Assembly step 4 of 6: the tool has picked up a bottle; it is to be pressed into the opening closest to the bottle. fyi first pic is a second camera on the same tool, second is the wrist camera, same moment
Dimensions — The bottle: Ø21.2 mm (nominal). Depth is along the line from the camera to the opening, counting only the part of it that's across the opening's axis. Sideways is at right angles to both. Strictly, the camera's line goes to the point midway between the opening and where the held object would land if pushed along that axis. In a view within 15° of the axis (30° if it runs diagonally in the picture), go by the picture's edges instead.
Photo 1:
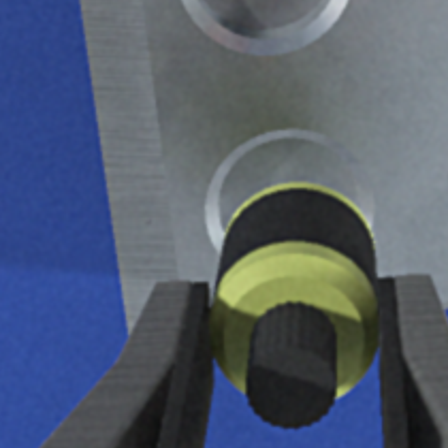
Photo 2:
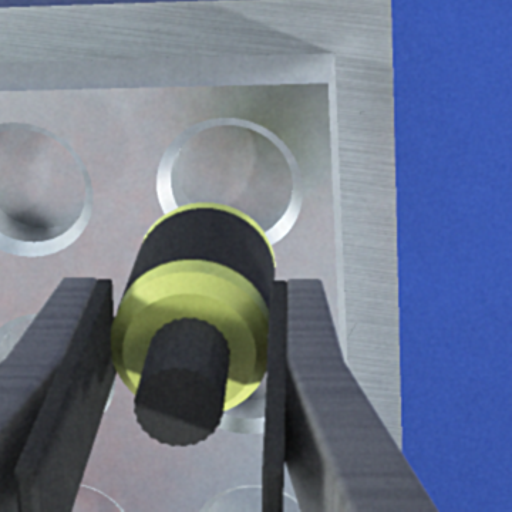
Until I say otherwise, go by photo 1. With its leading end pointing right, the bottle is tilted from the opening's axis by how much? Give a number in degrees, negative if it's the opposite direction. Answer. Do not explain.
+6
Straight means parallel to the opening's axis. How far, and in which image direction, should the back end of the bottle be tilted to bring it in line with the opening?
6° to the right
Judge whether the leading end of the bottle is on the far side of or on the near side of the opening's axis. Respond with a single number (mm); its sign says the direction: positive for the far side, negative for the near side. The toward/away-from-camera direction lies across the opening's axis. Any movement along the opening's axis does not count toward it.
-2.9
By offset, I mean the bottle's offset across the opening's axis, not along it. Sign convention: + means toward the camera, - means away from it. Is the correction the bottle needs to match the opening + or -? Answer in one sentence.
The correction is -.
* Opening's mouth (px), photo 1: x=290, y=209
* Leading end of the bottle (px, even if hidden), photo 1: x=299, y=247
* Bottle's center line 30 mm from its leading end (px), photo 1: x=293, y=348
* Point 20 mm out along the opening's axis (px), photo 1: x=299, y=259
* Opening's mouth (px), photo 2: x=229, y=187
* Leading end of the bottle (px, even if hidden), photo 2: x=207, y=260
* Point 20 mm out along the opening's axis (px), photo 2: x=209, y=235
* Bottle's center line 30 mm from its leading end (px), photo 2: x=187, y=362
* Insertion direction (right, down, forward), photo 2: [0.09, -0.30, 0.95]
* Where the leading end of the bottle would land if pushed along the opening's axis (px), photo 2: x=230, y=203
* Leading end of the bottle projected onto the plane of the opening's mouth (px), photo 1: x=288, y=192
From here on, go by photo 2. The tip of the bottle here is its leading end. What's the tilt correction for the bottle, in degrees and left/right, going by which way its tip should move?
4° right
